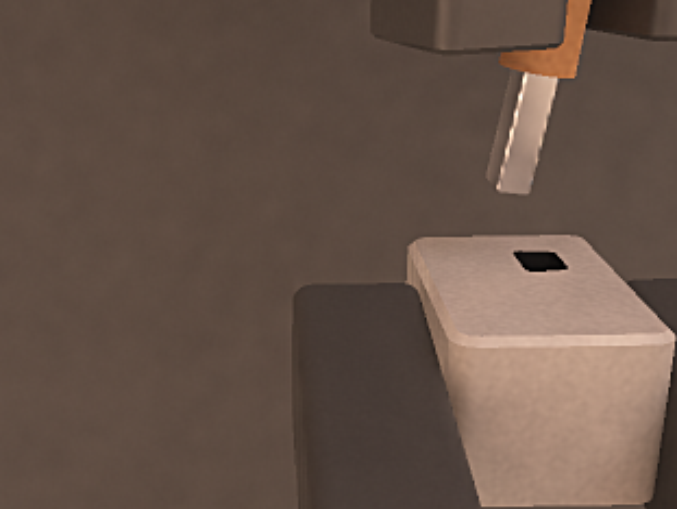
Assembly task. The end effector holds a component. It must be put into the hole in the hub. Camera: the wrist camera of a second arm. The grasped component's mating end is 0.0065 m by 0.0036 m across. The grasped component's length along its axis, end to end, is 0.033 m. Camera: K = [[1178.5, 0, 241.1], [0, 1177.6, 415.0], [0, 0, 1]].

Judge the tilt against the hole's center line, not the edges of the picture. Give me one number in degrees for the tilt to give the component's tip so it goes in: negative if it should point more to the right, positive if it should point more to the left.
-9°
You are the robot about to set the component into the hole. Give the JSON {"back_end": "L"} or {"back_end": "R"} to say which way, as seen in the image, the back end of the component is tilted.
{"back_end": "R"}
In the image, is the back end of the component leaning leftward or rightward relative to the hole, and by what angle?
Rightward, 9°
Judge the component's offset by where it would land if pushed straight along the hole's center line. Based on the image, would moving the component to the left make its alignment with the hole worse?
Yes
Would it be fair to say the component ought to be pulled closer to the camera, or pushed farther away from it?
pulled
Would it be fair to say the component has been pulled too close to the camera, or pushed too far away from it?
pushed
